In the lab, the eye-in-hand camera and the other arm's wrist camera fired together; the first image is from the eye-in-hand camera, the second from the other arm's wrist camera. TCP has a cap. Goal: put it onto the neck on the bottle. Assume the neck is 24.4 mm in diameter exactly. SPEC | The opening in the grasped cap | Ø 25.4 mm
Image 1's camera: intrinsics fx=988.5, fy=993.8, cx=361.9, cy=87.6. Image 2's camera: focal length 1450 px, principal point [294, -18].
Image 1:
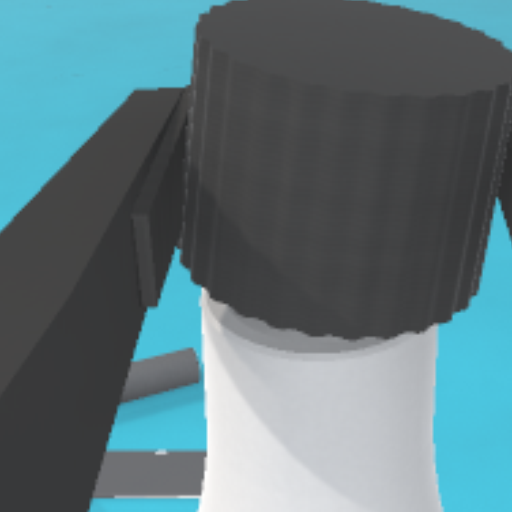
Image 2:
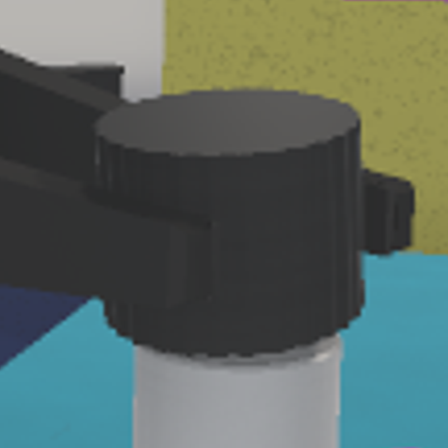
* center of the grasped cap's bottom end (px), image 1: [330, 252]
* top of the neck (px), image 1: [320, 285]
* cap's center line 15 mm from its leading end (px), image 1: [349, 114]
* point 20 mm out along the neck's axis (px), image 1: [320, 102]
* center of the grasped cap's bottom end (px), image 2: [234, 304]
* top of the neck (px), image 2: [239, 334]
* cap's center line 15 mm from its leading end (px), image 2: [230, 182]
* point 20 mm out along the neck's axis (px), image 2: [244, 168]
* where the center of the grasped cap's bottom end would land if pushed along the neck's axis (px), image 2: [233, 335]
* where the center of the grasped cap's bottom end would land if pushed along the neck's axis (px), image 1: [330, 285]
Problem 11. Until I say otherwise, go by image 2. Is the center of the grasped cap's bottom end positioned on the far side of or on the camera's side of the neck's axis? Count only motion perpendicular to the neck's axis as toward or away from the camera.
camera's side
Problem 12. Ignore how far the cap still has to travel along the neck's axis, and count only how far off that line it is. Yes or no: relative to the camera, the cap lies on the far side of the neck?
No
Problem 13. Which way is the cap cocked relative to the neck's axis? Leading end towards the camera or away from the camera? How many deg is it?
6° away
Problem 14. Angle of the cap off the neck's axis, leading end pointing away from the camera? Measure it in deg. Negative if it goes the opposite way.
6
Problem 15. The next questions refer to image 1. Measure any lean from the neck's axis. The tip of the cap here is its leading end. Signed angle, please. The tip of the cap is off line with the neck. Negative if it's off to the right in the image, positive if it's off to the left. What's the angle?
7°
